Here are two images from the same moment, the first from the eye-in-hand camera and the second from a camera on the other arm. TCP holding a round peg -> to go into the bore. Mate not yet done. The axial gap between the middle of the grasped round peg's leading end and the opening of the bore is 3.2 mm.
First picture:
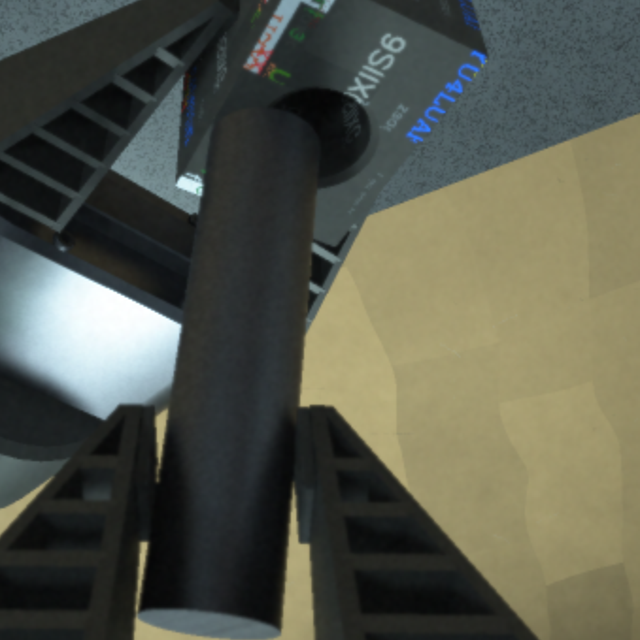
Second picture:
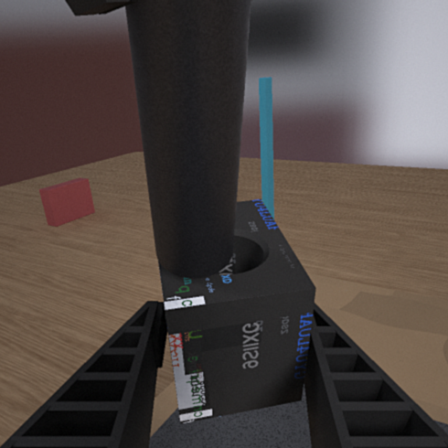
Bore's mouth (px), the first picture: [315, 140]
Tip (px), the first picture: [264, 145]
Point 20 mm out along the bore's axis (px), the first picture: [321, 218]
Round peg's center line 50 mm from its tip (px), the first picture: [232, 417]
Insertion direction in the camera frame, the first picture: [0.02, -0.77, 0.64]
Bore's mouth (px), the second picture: [226, 249]
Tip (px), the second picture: [194, 248]
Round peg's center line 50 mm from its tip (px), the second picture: [189, 24]
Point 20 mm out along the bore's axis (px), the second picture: [224, 175]
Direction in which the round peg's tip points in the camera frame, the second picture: [-0.04, 0.65, 0.76]
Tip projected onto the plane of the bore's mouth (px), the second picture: [195, 259]
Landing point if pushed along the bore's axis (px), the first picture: [264, 134]

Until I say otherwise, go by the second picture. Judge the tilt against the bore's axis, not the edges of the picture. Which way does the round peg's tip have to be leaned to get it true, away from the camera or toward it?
Toward

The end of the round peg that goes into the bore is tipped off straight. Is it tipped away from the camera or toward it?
away

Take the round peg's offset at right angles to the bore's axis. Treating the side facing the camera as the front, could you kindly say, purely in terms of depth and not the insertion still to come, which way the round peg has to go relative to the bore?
Toward the back

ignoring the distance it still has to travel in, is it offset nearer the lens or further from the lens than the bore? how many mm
nearer the lens, 4.0 mm

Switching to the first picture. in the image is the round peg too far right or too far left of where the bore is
too far left
